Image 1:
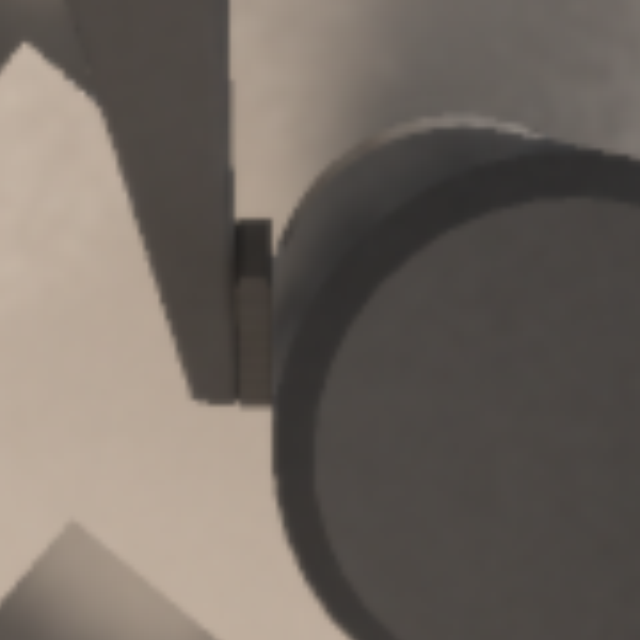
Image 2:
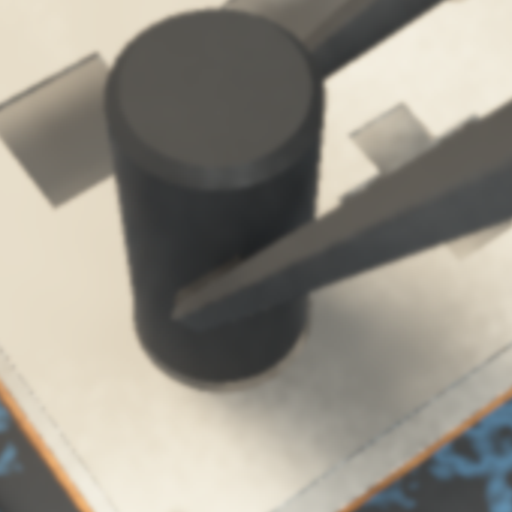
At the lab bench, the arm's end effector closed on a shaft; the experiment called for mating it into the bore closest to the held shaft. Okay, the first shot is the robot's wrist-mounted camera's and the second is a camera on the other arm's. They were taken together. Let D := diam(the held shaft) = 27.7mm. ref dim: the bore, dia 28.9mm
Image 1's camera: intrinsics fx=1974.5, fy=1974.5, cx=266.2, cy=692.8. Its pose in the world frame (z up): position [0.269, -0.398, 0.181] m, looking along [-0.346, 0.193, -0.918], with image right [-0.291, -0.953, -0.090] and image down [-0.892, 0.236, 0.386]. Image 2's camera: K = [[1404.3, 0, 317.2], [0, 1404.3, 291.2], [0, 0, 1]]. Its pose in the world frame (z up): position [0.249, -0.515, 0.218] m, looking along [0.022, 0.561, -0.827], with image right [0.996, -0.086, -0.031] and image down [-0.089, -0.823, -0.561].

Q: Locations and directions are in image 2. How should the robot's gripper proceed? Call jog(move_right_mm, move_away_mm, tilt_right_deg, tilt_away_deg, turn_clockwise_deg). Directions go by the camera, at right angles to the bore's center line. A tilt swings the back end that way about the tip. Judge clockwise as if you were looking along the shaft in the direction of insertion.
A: jog(0.2, 0.0, 0, 0, 0)
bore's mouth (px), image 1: (454, 311)
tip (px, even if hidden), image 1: (454, 314)
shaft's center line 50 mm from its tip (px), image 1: (537, 421)
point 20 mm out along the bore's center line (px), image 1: (481, 342)
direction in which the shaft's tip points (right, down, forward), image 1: [0.00, -0.29, 0.96]
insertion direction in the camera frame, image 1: [0.00, -0.29, 0.96]
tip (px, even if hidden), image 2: (221, 309)
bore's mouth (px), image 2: (222, 310)
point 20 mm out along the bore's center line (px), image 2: (221, 249)
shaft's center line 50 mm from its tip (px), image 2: (216, 132)
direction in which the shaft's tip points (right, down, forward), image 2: [-0.05, 0.47, 0.88]
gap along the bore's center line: 0.2 mm
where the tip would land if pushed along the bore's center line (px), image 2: (221, 310)
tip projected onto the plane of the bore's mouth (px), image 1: (454, 314)
